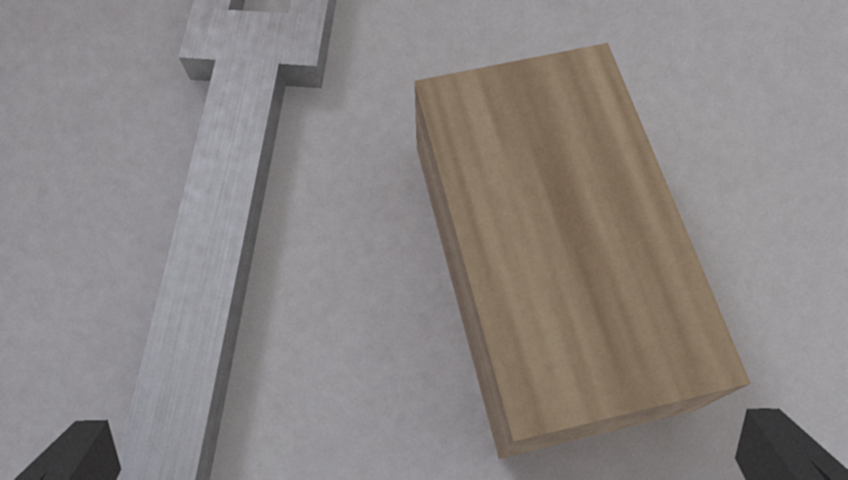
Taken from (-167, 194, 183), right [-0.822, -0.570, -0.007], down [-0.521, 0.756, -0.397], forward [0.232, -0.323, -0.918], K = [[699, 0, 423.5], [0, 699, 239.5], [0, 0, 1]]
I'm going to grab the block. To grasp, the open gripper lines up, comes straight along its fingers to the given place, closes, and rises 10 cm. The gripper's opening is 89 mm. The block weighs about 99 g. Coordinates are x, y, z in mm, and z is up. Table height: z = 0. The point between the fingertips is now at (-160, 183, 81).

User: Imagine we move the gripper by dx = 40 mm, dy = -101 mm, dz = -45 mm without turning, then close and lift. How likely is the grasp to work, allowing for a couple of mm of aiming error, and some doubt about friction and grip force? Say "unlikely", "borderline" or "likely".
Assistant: unlikely
